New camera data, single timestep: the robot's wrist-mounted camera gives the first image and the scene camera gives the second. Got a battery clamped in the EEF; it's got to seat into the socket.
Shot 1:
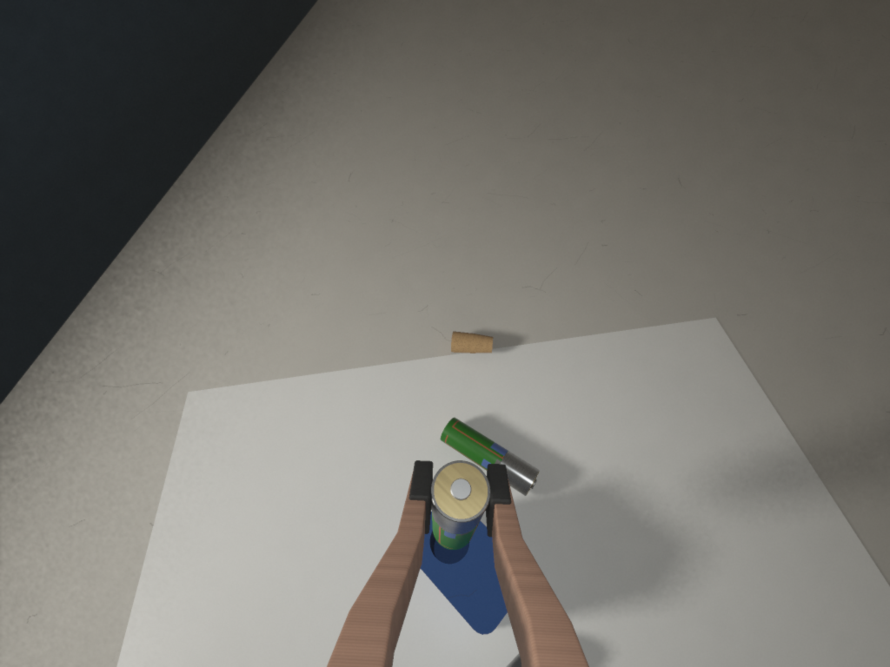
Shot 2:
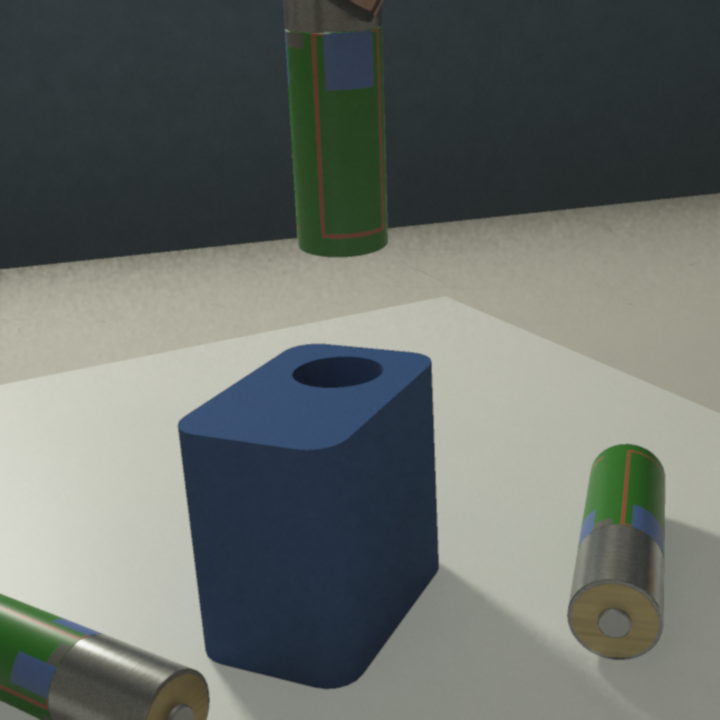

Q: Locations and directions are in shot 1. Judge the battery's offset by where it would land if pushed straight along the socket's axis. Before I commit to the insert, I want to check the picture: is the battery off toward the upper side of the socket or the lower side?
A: It's off toward the upper side in the picture.

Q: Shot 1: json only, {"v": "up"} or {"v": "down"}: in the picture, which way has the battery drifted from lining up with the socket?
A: {"v": "up"}

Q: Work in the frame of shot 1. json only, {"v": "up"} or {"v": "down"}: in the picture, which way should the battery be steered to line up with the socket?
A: {"v": "down"}

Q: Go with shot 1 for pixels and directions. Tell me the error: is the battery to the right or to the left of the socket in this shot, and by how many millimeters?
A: To the right, 2.9 millimeters

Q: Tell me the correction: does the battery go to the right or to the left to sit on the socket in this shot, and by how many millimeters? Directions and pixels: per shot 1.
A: To the left, 2.9 millimeters

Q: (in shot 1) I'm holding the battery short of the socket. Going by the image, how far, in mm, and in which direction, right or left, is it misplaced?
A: 2.9 mm, right

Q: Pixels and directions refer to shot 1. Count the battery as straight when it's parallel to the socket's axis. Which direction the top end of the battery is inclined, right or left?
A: It is inclined to the right.

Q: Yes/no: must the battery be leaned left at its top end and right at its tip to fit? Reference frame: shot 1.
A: yes
